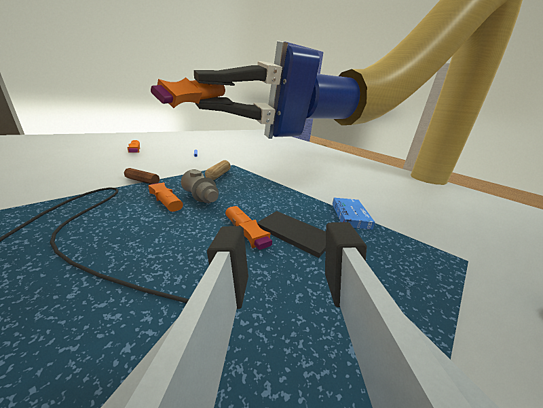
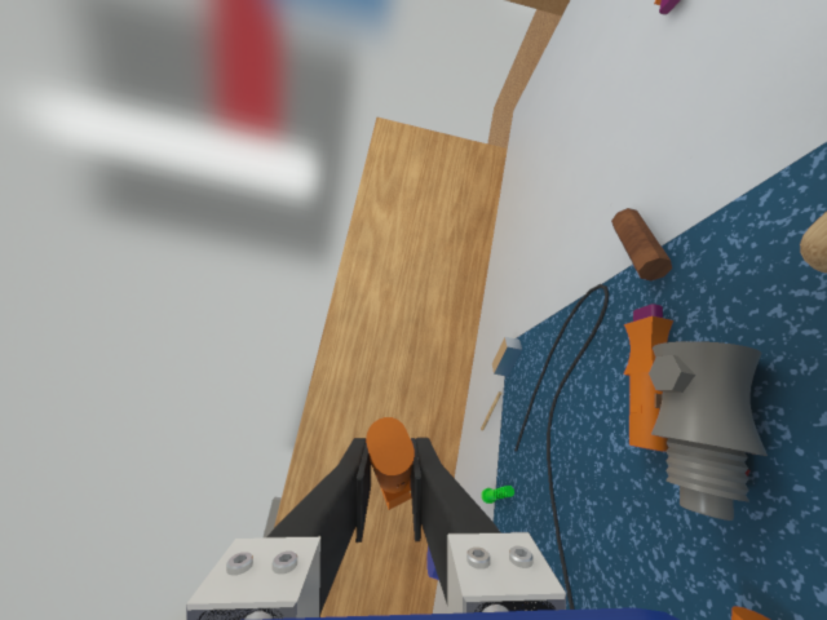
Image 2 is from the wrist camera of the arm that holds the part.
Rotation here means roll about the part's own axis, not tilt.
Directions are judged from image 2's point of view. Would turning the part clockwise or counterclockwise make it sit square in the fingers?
clockwise

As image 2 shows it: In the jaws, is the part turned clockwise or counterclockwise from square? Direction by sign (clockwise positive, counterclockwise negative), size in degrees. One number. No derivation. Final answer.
-24
